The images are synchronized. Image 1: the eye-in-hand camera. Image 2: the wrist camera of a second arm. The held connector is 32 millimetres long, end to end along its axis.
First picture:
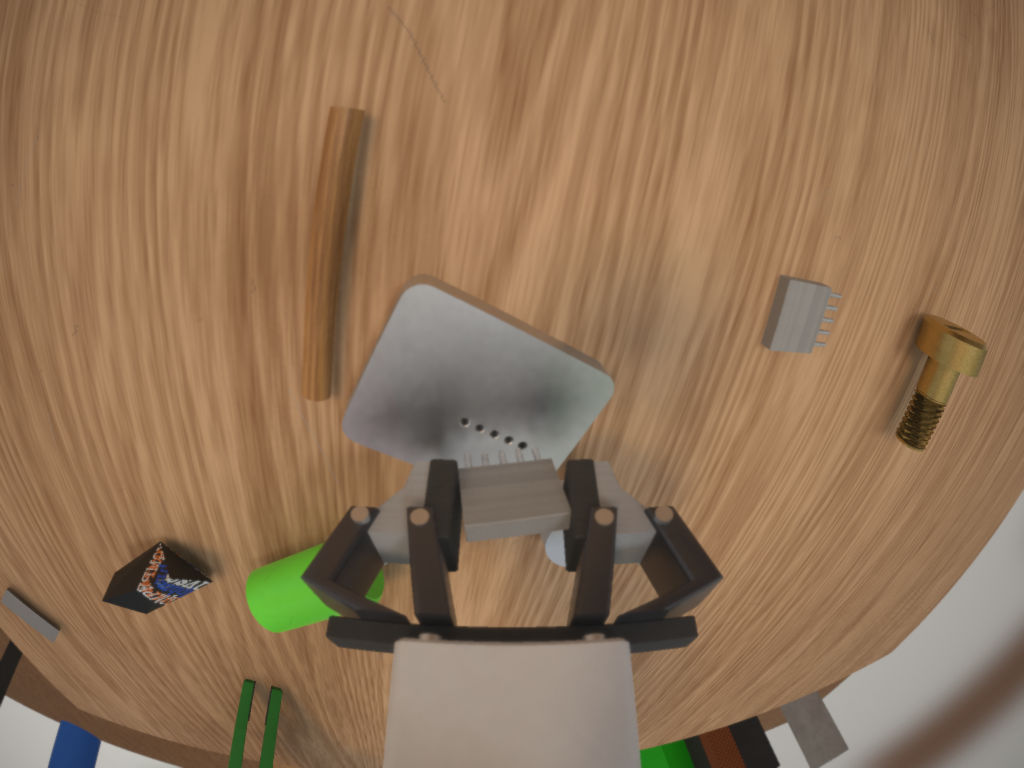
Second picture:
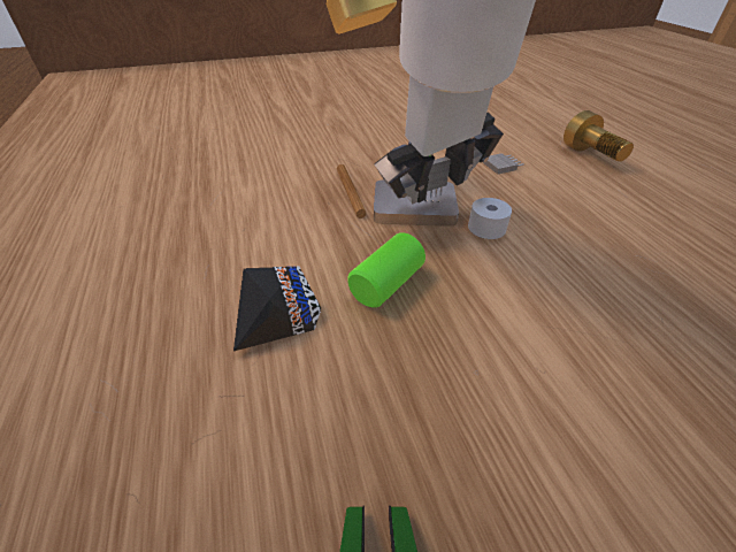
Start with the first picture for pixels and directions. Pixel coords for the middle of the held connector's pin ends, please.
(501, 452)
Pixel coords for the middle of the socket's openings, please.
(494, 434)
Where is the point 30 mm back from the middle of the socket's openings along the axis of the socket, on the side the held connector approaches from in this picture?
(509, 502)
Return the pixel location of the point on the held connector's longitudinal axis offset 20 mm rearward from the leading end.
(511, 496)
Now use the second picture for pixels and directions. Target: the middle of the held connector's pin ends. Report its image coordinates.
(430, 197)
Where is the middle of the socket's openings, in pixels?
(425, 200)
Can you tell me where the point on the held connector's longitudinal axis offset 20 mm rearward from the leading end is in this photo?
(432, 175)
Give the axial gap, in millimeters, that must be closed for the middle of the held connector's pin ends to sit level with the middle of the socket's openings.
4 mm
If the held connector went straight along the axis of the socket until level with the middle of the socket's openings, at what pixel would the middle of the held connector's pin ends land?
(429, 202)
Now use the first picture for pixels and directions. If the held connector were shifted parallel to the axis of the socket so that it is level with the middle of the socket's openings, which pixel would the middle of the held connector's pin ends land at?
(499, 444)
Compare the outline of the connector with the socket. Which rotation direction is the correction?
Clockwise
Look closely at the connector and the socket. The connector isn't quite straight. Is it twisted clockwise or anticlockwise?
anticlockwise
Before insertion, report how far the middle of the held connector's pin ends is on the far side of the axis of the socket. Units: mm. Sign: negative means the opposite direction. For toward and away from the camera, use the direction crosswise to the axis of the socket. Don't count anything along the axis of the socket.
4
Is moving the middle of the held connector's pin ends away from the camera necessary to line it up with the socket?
No
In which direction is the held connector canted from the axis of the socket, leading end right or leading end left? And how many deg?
0.2° left
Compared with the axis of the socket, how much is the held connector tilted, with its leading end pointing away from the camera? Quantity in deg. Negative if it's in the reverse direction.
0.8
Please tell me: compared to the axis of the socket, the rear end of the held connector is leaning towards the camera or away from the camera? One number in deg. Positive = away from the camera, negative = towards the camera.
-0.8
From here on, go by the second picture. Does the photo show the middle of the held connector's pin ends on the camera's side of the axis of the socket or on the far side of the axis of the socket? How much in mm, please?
2 mm to the camera's side
